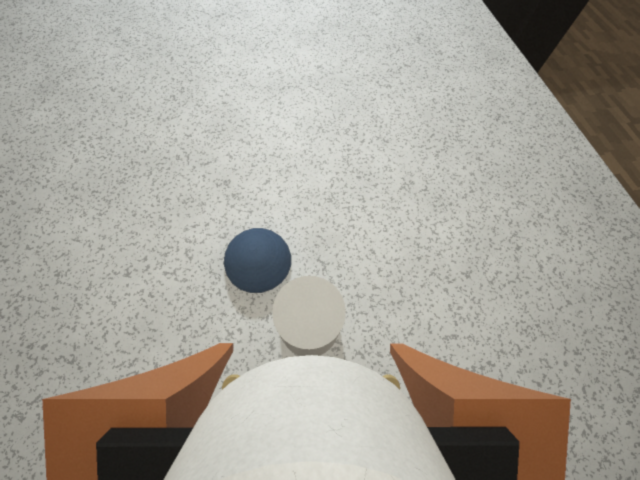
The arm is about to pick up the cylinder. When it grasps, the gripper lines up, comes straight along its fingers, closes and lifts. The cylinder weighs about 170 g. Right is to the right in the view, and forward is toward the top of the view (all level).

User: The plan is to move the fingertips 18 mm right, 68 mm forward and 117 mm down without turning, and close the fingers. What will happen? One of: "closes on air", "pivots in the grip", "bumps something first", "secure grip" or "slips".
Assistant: bumps something first

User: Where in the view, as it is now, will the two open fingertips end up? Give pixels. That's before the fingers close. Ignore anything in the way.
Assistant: (293, 282) and (371, 282)

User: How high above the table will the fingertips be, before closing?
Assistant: 58 mm
